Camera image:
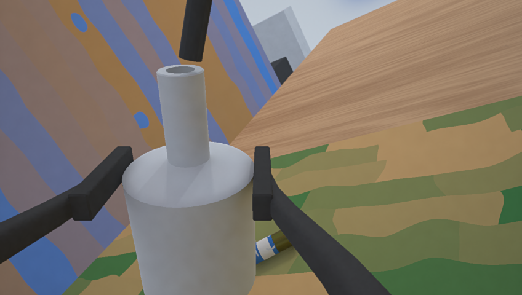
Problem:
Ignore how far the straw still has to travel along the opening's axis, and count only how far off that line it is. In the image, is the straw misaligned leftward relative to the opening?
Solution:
No
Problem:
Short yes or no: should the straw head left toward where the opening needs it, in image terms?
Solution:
Yes
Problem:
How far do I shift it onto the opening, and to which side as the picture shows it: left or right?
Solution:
3 mm to the left
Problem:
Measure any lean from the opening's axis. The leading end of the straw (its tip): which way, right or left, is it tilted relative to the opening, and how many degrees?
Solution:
Left, 14°
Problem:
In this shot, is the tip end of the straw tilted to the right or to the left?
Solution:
It's tilted to the left.
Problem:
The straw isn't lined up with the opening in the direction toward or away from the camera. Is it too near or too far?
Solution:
Too near
